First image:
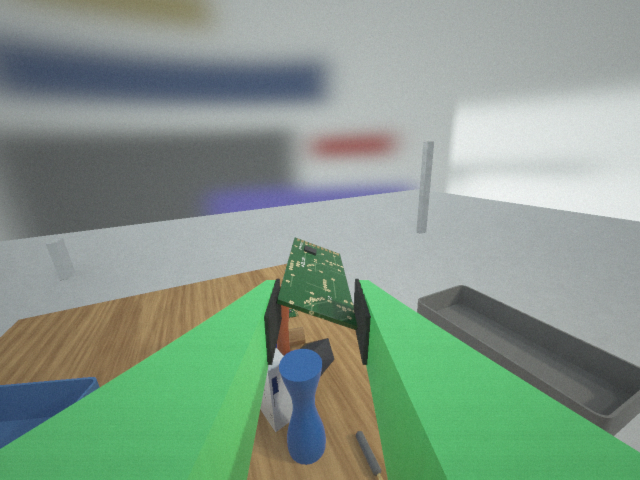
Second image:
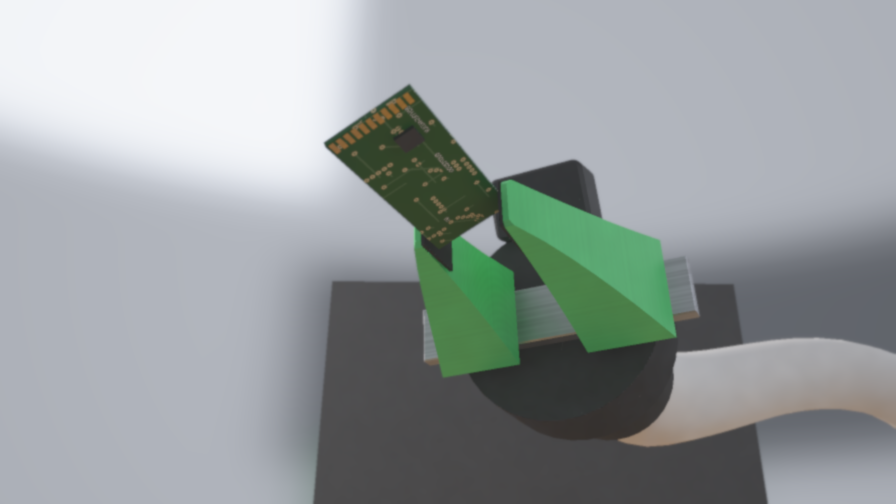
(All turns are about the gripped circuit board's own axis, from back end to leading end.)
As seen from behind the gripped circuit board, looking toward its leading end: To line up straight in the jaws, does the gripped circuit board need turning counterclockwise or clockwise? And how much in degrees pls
21.3° counterclockwise
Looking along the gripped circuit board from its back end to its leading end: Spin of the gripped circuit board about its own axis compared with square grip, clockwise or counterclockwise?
Clockwise
